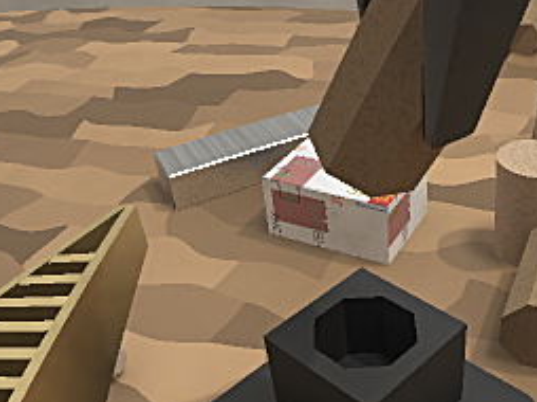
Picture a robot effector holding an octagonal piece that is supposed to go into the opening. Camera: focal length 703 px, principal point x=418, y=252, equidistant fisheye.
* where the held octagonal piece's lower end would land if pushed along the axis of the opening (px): x=376, y=322
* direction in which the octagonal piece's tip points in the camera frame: [-0.41, 0.52, 0.75]
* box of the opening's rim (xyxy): [314, 296, 417, 368]
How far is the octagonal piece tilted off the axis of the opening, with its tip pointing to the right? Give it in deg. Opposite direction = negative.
-22
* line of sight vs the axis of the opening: 47°
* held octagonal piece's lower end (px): x=368, y=146
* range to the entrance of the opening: 17.6 cm
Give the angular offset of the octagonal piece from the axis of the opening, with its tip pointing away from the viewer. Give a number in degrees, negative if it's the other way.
20
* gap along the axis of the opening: 5.00 cm
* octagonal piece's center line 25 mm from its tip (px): x=417, y=63
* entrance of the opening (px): x=365, y=330
